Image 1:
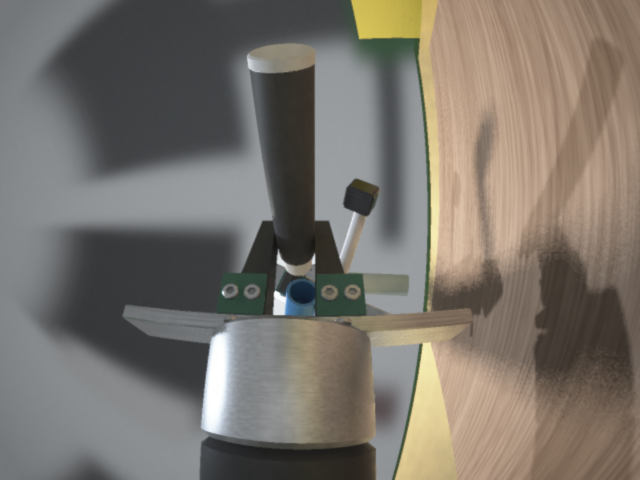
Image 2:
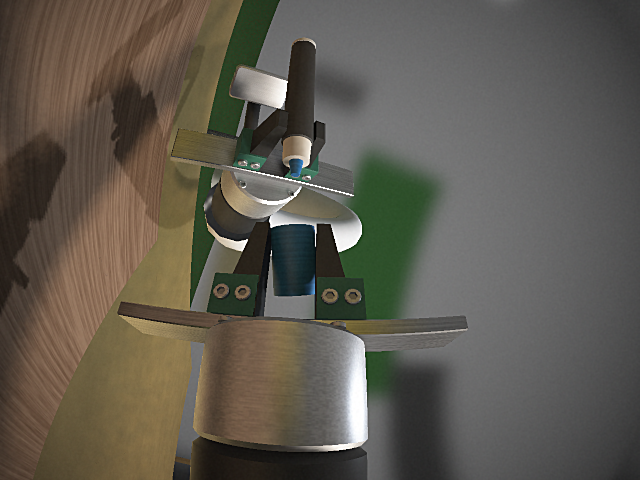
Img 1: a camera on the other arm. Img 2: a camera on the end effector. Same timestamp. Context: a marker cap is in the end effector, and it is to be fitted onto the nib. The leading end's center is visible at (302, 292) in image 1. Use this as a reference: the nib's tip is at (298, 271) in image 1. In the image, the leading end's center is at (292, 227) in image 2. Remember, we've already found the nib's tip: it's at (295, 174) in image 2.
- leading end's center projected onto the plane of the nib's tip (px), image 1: (300, 268)
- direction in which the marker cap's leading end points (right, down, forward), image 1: [0.13, -0.65, -0.75]
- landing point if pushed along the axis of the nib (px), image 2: (295, 173)
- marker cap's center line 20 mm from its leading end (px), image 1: (300, 306)
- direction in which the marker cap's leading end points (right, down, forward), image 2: [-0.06, -0.99, 0.10]
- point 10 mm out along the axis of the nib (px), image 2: (294, 193)

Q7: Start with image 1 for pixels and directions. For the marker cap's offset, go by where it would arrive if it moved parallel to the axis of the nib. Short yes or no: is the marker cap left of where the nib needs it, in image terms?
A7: No
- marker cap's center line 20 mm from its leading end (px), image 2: (294, 271)

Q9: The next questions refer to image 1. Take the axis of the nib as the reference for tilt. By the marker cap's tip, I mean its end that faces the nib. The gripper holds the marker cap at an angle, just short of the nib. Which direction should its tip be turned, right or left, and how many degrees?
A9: Left, 8 degrees

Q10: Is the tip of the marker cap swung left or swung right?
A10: It's swung right.
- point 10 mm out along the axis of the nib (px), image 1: (299, 280)

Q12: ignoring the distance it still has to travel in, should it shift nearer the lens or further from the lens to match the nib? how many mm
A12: nearer the lens, 1 mm

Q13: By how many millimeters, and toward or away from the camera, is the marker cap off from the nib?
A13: 1 mm away from the camera.

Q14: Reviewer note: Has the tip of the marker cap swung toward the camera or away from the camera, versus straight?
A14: The tip has swung 4° away from the camera.
